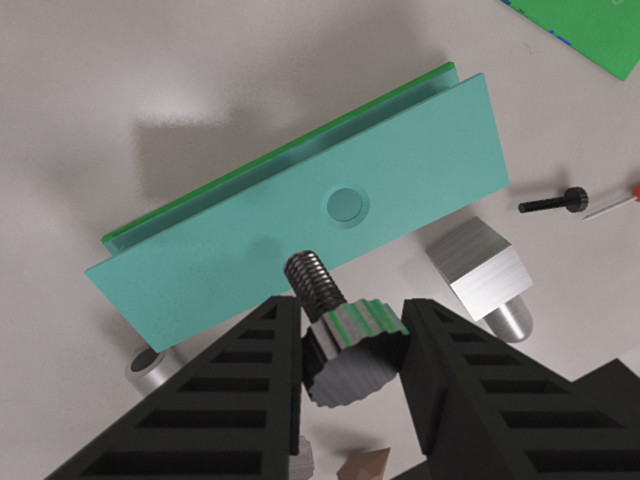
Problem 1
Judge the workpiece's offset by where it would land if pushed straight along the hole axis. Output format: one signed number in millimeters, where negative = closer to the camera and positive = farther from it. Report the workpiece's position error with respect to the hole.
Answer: 2.4
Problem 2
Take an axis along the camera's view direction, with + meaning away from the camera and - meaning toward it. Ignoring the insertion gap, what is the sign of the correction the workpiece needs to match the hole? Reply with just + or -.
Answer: -
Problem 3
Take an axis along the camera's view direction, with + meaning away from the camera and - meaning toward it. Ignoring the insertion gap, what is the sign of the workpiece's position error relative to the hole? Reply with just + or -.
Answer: +
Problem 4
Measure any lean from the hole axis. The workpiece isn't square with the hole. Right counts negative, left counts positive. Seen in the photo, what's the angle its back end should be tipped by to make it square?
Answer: 11°
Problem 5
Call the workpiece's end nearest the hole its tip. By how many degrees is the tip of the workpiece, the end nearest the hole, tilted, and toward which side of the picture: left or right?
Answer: 11° to the left
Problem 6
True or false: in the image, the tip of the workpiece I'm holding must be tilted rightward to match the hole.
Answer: True
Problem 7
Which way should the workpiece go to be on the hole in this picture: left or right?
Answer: right
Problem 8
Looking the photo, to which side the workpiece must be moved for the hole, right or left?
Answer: Right
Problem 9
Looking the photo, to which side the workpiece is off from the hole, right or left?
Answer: Left
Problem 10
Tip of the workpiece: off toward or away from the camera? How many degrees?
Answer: Toward, 18°
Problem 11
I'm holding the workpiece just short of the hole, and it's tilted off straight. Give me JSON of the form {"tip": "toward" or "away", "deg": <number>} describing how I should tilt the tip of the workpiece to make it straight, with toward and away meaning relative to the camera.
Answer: {"tip": "away", "deg": 18}
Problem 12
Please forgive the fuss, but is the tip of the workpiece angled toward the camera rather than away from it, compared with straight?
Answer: Yes
